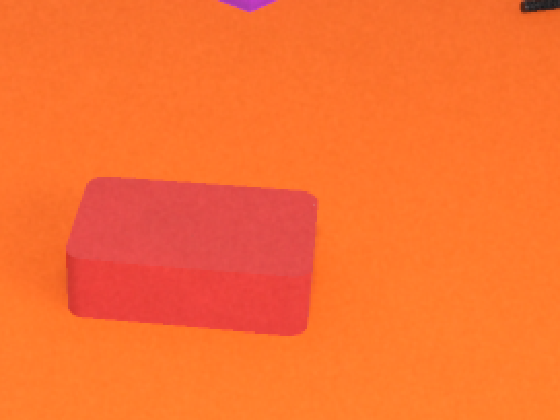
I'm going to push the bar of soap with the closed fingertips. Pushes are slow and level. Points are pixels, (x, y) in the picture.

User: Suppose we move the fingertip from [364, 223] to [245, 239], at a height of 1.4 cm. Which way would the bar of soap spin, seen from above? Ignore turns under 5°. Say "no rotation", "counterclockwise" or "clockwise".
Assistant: no rotation
